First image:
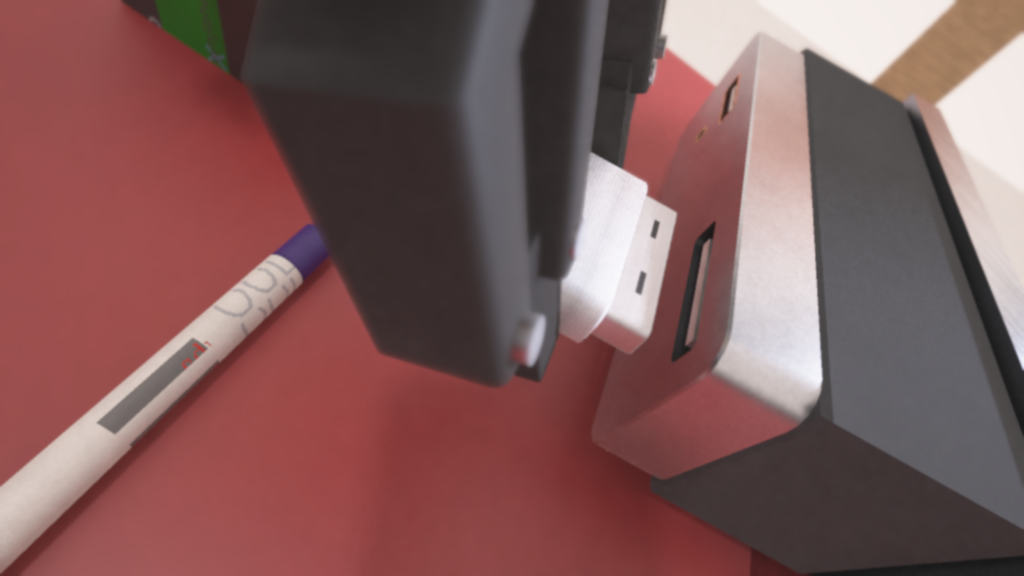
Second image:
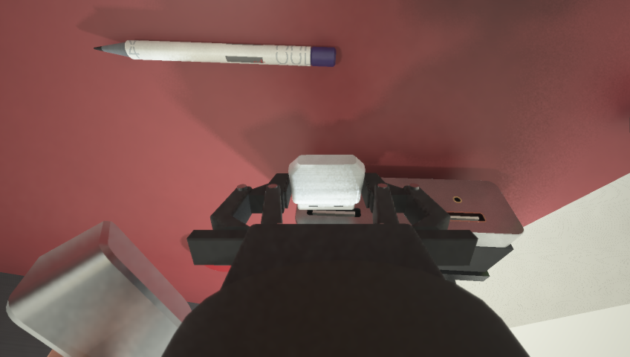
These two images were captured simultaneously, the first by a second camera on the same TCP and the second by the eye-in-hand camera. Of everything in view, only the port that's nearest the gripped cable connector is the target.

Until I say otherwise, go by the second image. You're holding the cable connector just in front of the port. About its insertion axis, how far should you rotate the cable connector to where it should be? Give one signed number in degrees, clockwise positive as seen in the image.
+3°
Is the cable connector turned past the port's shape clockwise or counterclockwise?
counterclockwise
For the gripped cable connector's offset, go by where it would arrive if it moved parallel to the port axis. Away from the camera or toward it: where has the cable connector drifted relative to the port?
Toward it
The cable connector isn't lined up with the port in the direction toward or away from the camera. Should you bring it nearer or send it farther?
Farther
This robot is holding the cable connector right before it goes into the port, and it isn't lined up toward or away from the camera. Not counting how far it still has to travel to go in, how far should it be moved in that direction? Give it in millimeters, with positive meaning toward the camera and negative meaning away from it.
-1.8 mm
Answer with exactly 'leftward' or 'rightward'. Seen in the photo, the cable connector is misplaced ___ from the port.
leftward
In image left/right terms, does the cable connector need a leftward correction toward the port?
No
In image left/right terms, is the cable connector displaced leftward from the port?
Yes
